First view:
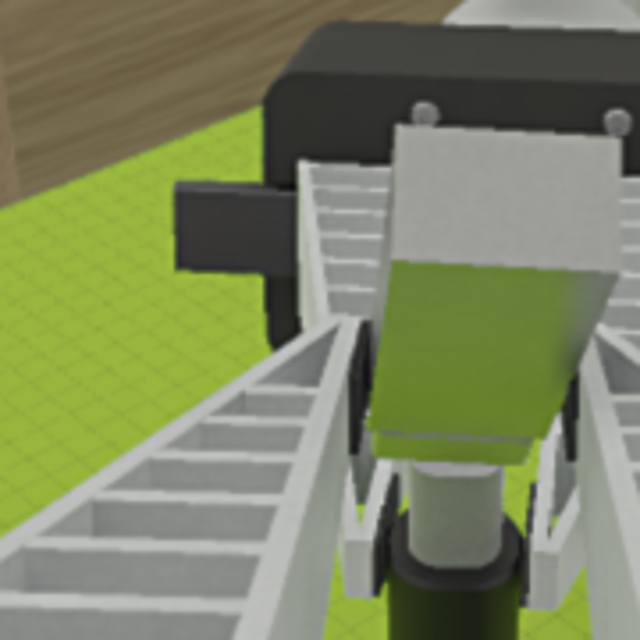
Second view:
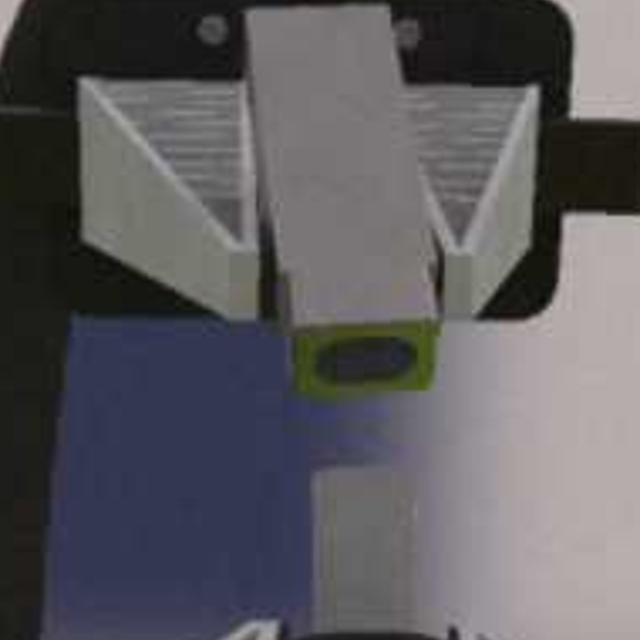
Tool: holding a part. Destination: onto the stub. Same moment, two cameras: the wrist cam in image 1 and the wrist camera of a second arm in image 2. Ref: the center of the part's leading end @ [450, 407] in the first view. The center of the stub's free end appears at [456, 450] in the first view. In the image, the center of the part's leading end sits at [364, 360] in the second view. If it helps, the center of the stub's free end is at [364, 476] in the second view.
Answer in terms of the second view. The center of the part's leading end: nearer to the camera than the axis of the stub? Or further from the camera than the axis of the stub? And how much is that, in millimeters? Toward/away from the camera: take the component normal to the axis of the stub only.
5.8 mm further
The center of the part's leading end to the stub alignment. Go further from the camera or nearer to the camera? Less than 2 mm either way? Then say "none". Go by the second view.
Nearer
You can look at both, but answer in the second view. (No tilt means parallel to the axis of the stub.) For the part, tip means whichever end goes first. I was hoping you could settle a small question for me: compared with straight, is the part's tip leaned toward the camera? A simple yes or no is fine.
Yes
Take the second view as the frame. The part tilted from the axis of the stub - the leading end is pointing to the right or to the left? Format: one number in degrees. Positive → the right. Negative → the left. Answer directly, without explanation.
6
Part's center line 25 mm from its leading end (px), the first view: [474, 320]
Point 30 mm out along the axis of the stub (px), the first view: [460, 268]
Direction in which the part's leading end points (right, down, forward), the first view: [-0.06, 0.35, 0.93]
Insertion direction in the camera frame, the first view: [0.02, 0.65, 0.76]
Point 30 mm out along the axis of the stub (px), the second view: [360, 211]
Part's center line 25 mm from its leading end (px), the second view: [338, 196]
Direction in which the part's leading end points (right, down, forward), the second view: [0.11, 0.84, -0.53]
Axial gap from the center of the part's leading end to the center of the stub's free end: 15.0 mm
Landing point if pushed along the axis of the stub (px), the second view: [366, 491]
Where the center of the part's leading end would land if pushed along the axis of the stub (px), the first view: [449, 492]
